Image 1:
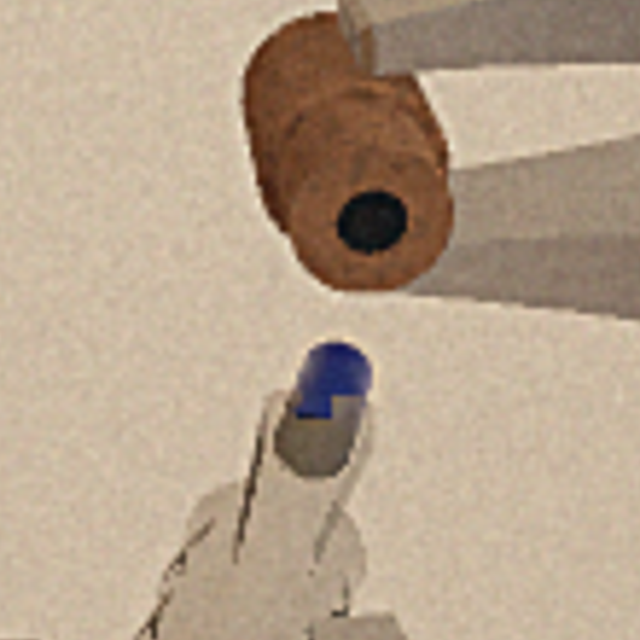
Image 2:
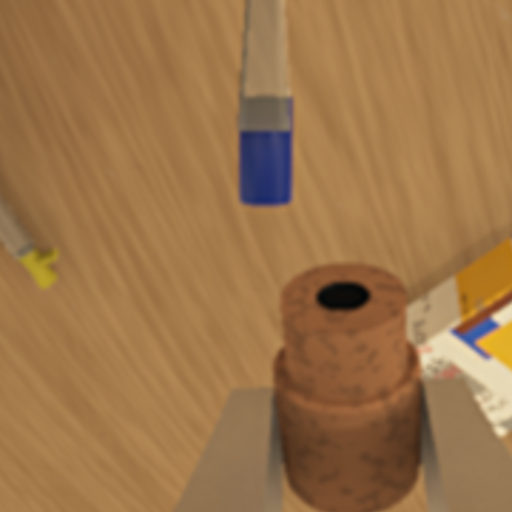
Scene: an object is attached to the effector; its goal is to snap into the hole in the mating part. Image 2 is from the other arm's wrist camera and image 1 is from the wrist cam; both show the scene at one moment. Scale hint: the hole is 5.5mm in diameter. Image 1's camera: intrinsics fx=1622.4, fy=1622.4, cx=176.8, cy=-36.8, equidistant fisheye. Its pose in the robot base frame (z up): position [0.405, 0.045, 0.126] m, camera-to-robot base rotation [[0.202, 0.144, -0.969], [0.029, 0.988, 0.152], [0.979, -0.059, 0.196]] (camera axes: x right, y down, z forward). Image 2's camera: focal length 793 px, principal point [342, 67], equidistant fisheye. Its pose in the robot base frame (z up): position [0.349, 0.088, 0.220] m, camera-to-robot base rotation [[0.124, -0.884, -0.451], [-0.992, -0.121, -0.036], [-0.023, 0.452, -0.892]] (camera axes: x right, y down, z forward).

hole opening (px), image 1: [372, 222]
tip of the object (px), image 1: [337, 371]
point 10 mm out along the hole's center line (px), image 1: [394, 288]
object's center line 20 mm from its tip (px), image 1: [282, 531]
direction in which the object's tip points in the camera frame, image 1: [0.25, -0.27, 0.93]
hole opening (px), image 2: [343, 296]
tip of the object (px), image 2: [265, 201]
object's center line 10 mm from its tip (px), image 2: [265, 100]
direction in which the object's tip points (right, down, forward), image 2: [0.00, 1.00, 0.01]
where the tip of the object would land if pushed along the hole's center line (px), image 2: [273, 278]
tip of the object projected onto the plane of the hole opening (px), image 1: [321, 308]
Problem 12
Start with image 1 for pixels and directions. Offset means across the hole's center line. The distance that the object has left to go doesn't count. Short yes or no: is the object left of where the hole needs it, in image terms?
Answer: Yes
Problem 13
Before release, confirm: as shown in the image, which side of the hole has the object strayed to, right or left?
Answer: Left
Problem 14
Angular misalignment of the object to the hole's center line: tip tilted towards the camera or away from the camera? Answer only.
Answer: away
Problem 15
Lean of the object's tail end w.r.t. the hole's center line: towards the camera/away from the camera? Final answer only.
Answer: towards
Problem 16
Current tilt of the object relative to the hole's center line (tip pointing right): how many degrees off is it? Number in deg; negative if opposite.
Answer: 16
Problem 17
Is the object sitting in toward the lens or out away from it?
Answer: out
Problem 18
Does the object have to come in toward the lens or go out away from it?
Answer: in
